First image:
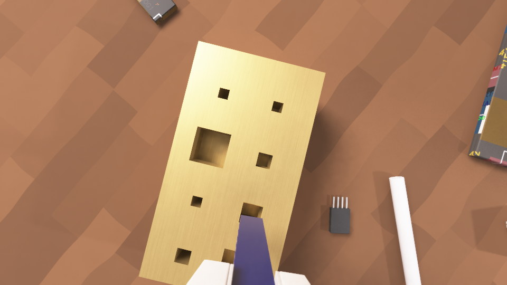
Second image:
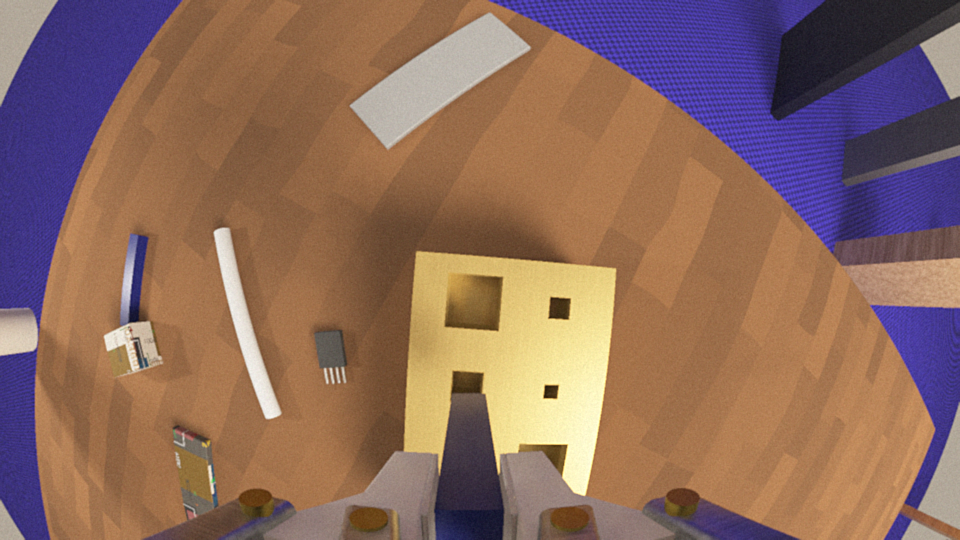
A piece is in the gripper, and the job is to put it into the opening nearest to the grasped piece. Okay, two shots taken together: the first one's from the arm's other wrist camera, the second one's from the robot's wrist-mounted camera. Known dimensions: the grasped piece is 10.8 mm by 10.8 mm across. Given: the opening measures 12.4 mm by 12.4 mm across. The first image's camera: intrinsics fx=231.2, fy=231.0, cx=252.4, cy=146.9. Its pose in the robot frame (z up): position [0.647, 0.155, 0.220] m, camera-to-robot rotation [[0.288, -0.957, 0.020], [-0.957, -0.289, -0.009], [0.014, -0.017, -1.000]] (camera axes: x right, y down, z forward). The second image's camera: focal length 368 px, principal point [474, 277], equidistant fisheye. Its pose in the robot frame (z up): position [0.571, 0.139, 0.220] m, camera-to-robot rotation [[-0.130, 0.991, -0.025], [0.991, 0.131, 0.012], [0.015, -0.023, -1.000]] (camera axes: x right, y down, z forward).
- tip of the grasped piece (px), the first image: [249, 227]
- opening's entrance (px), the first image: [250, 215]
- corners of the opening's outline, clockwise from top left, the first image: [243, 202], [263, 207], [258, 227], [238, 222]
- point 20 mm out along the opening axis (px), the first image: [251, 225]
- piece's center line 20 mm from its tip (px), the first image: [249, 243]
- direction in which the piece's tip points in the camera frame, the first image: [-0.01, 0.02, 1.00]
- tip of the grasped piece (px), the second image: [468, 409]
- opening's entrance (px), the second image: [466, 387]
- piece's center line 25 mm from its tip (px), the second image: [468, 440]
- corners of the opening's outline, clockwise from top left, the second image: [452, 370], [484, 373], [481, 403], [449, 400]
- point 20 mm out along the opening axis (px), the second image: [466, 403]
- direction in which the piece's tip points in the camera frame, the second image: [-0.01, 0.02, 1.00]
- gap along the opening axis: 24.9 mm
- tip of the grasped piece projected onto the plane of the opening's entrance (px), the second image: [468, 388]
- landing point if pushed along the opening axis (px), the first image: [249, 213]

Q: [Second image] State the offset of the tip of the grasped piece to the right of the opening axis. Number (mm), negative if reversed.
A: 0.8

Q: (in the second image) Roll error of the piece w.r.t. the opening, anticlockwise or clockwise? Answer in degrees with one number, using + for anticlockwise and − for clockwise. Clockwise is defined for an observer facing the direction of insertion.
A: 5

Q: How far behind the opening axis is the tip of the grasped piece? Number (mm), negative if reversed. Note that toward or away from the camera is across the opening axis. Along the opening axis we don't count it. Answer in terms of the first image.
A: -0.7

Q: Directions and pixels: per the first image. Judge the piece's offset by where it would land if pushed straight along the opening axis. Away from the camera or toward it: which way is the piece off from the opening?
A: toward
